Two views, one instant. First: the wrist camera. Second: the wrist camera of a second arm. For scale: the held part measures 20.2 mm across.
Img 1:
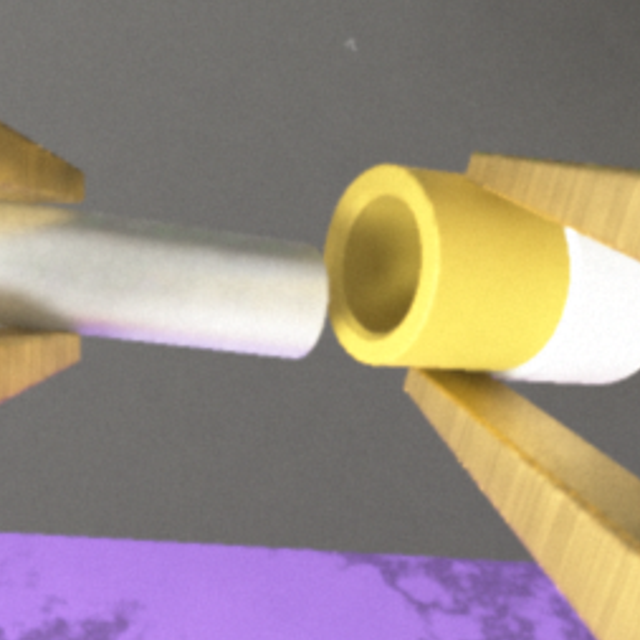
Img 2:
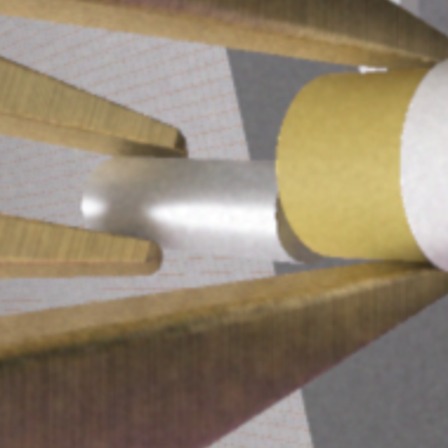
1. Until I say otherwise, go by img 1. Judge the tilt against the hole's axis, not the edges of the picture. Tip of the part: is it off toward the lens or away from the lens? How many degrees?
Toward the lens, 4.2°
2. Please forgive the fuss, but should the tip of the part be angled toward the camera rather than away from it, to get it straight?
No
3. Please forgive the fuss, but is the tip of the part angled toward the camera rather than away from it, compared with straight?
Yes
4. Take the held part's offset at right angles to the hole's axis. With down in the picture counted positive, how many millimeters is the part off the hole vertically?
7.5 mm
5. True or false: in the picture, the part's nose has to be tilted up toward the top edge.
True
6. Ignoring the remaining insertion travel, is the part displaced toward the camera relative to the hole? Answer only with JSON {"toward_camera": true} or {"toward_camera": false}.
{"toward_camera": false}
